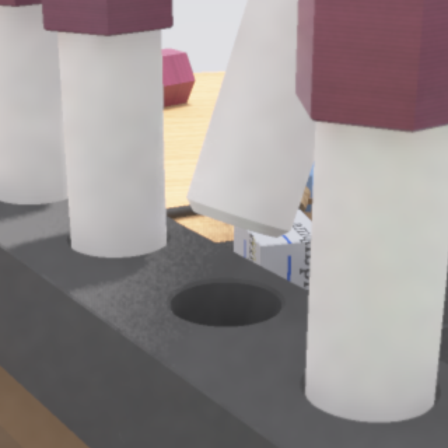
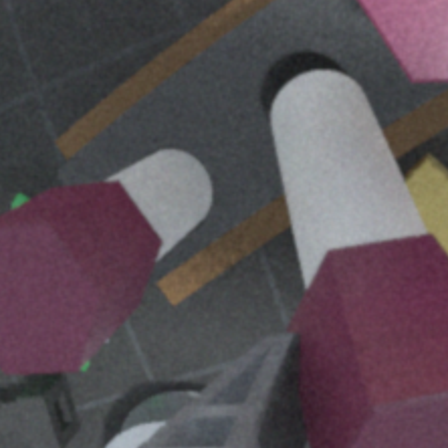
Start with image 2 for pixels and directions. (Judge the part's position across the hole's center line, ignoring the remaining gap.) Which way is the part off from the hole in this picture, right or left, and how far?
Right, 5.2 mm
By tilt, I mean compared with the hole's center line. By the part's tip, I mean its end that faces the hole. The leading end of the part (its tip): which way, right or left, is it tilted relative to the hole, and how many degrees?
Left, 15°
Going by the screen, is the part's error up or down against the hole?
The error is down on the screen.
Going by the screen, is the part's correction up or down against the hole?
The correction is up on the screen.
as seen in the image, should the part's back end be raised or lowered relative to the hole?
it should be raised.
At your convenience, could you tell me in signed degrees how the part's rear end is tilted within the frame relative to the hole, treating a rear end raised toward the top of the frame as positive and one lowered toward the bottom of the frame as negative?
-19°
